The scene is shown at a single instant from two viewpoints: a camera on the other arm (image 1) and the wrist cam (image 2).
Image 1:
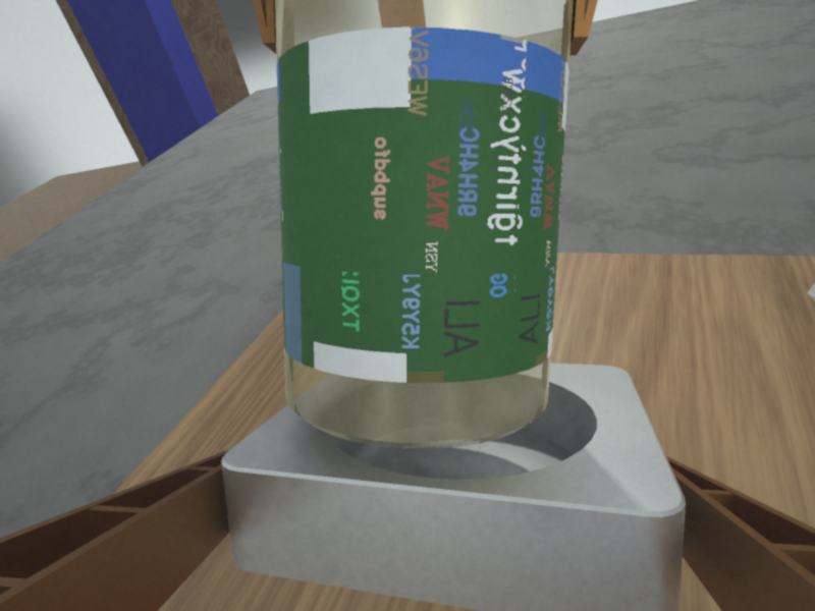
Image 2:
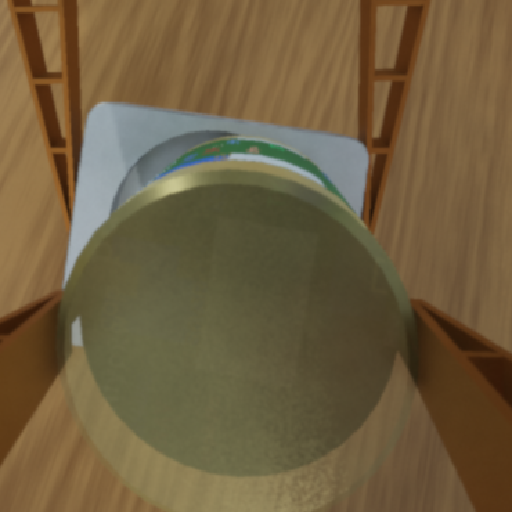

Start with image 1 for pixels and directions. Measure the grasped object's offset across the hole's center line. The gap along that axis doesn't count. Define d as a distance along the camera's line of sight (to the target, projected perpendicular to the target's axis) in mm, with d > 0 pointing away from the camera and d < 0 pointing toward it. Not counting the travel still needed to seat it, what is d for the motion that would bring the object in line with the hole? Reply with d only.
-1.2
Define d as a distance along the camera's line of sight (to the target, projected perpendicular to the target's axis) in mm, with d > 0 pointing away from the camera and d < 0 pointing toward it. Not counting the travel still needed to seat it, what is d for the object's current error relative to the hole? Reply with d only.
1.2
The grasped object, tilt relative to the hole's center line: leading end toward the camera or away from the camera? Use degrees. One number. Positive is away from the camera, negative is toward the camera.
-1
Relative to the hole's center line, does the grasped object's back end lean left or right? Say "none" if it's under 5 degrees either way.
none
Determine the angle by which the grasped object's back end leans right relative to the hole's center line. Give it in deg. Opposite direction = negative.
3
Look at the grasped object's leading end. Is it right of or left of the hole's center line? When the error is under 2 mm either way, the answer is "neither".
Left
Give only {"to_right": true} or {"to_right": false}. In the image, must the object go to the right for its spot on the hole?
{"to_right": true}
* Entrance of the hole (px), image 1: (458, 410)
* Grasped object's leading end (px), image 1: (416, 394)
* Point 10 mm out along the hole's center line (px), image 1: (457, 367)
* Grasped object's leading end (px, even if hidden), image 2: (243, 237)
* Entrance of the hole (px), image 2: (210, 233)
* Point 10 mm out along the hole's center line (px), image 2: (209, 240)
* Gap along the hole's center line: 3.5 mm
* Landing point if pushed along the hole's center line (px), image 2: (243, 235)
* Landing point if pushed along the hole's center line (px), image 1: (417, 409)
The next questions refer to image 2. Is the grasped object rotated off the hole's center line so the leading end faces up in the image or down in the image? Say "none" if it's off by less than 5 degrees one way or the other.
none
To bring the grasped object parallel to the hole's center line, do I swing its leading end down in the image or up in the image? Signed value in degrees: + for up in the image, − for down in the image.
-1
